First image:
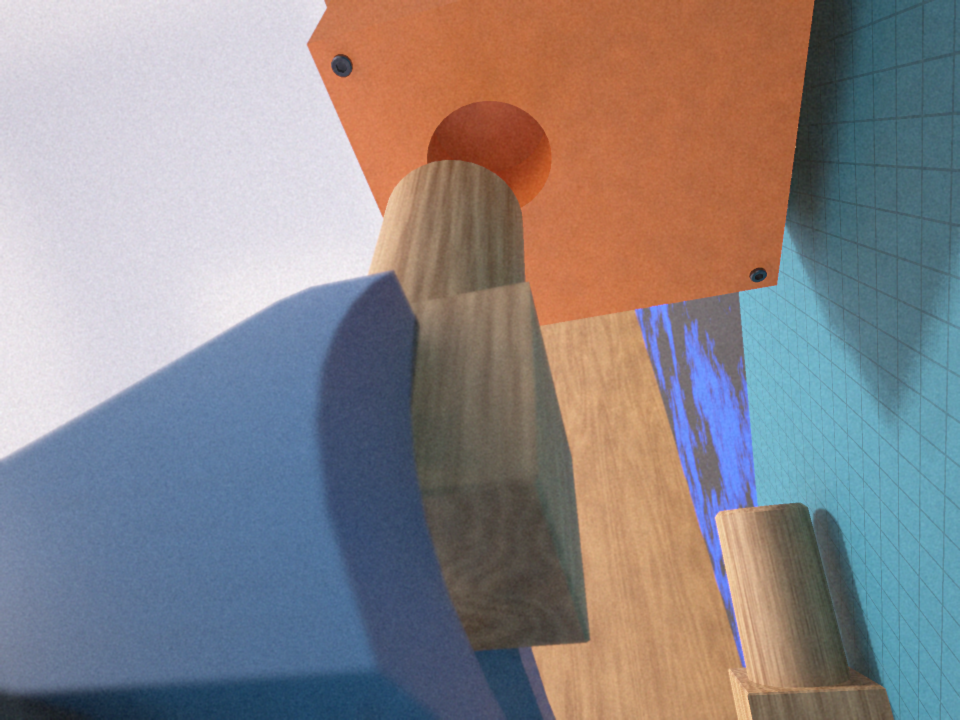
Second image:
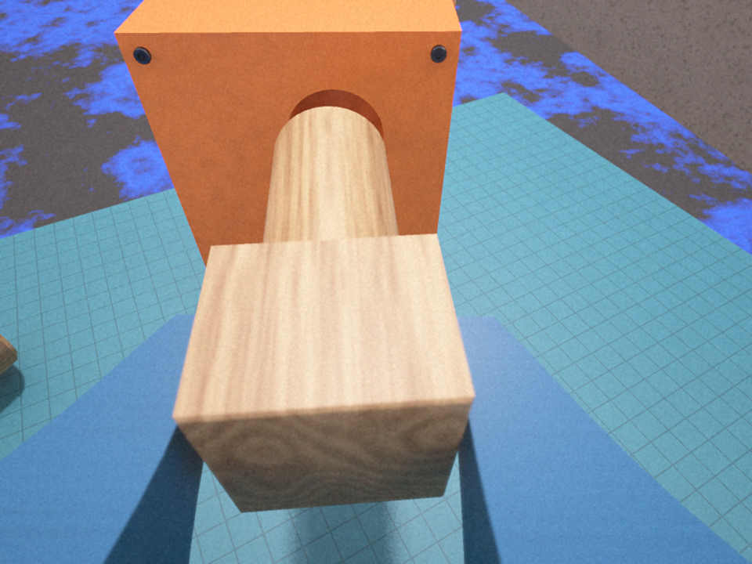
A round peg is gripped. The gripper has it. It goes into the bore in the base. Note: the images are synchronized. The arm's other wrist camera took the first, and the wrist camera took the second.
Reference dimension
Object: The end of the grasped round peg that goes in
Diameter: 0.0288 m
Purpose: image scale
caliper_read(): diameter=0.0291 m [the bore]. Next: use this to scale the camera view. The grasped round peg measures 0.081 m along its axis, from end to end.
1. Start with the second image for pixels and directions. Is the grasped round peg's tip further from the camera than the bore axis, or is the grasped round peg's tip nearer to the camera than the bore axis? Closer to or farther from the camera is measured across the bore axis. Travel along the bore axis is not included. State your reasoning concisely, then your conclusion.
The second image: tip at [330, 155], bore at [335, 135]
The first image: tip at [454, 221], bore at [489, 162]
Let g be the gap along the axis, d the offset away from the second image's camera, and s the offset to the right in the second image
s ≈ -0.9 mm
In the second image it looks 4.9 mm out along the axis: 0.52 g + 0.86 d = 4.9
In the first image it looks -7.2 mm across the axis (right is positive): 1.0 d - 0.09 s = -7.2
Solving: g = 21.5 mm, d = -7.3 mm
Final answer: Nearer
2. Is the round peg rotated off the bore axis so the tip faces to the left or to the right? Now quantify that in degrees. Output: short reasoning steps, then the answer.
Tip at [330, 155]
50 mm back along its center line: [333, 303]
If it were straight, that would be at [314, 303]
The difference has a component of 18.7 px to the right
At about 5.27 px/mm, that's 18.7 / 5.27 = 3.5 mm
Its tail end leans asin(3.5 / 50) = 4° that way, so its tip points to the left
Final answer: Left, 4°
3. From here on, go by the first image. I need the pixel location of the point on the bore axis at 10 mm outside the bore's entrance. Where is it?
[488, 185]
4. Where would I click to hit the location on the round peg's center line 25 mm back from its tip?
[446, 292]
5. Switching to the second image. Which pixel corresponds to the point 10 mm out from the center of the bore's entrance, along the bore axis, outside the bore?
[333, 154]
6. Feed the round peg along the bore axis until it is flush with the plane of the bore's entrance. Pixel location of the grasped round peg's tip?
[335, 113]
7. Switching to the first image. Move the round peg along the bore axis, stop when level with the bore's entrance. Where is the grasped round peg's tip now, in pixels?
[458, 168]
